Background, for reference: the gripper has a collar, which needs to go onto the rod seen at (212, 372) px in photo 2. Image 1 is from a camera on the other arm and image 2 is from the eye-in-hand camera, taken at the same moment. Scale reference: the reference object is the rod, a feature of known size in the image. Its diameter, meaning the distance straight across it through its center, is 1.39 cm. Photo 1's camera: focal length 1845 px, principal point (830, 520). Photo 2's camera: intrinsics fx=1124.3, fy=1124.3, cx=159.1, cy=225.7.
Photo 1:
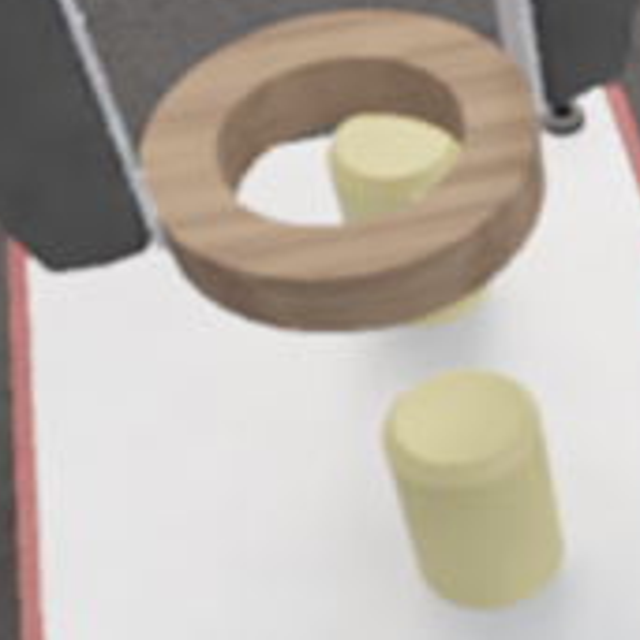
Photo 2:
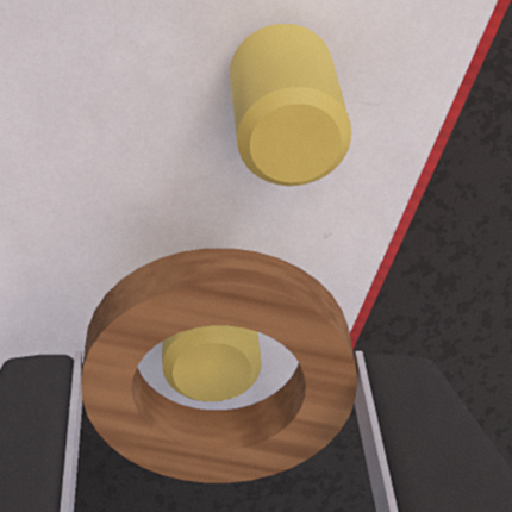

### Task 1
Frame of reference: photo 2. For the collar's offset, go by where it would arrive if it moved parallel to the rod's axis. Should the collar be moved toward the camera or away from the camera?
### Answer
away from the camera
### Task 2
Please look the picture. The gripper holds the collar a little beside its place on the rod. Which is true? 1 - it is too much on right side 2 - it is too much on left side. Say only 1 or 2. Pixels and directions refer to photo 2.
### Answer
1
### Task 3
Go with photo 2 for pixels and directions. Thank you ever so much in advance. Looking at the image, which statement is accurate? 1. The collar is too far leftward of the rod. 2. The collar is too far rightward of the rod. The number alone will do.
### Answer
2
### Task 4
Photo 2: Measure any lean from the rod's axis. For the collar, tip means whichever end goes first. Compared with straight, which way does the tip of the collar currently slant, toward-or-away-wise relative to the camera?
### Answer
Toward the camera
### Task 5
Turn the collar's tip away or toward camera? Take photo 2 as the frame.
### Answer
away
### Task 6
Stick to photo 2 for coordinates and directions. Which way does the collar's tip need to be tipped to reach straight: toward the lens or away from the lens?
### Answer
Away from the lens, by 2°.
